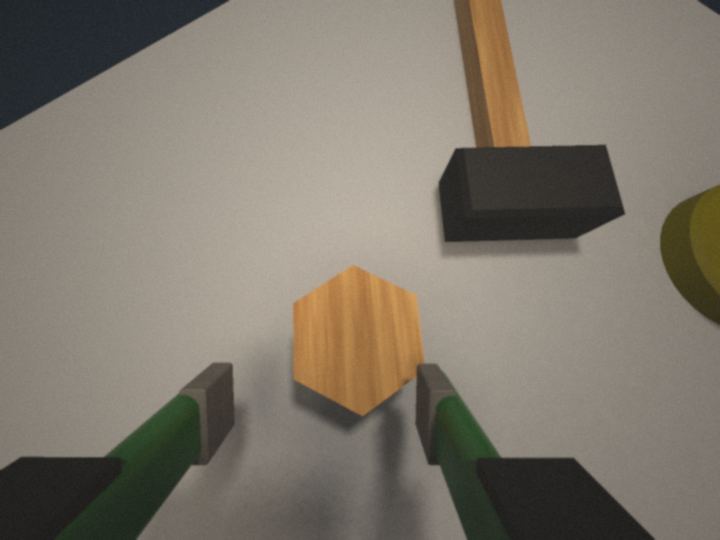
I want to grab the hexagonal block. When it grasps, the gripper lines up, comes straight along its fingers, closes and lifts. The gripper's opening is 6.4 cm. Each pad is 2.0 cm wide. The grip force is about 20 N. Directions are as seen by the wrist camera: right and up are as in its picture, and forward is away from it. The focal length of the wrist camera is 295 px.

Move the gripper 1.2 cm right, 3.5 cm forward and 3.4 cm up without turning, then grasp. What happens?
It's held firmly, and lifts cleanly.
